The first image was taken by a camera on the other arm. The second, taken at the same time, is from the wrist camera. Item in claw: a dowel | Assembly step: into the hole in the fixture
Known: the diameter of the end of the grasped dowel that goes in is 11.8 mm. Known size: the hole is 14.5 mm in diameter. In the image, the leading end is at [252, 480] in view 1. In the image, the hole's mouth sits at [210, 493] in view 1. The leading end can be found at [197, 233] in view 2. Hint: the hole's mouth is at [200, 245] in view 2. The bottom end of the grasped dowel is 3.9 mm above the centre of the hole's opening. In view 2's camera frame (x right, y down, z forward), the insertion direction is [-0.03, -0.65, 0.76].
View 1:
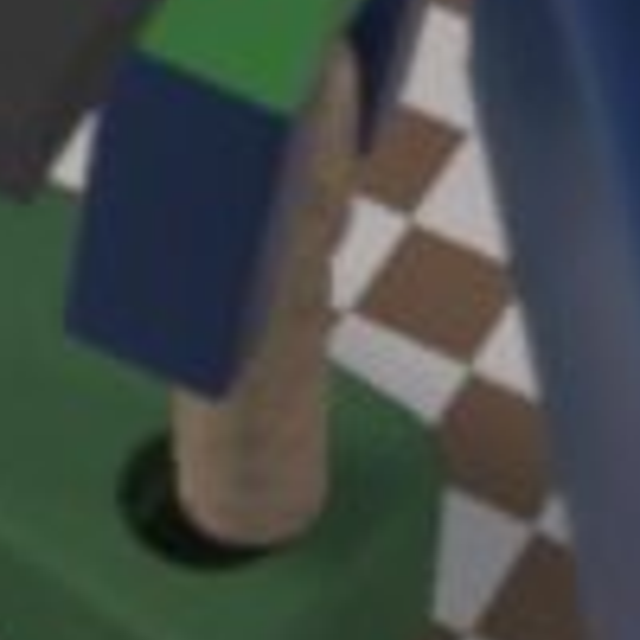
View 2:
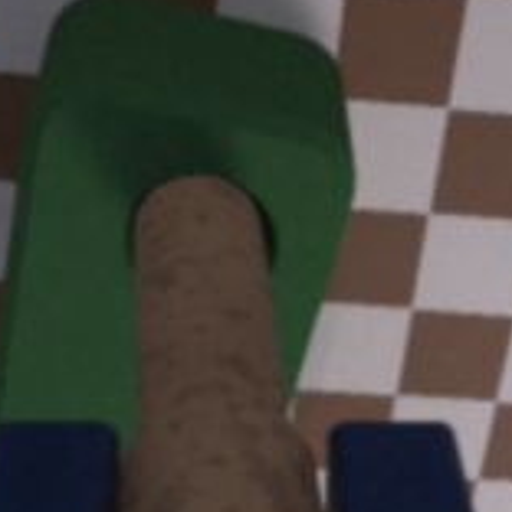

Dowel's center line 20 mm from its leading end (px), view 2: [207, 353]
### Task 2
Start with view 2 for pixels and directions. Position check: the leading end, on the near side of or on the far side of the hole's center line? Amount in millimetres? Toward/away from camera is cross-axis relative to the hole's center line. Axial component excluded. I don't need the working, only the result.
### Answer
Near side, 3.5 mm
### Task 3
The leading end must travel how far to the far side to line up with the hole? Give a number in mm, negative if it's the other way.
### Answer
3.5
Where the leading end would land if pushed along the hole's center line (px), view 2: [198, 212]
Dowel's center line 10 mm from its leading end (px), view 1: [252, 412]
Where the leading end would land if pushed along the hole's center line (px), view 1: [251, 508]
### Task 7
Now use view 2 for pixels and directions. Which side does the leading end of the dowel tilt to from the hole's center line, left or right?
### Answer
Left
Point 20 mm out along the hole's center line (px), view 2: [195, 362]
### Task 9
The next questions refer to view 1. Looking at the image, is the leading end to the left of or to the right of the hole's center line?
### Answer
Right
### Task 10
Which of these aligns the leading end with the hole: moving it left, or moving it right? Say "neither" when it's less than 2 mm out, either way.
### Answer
Left
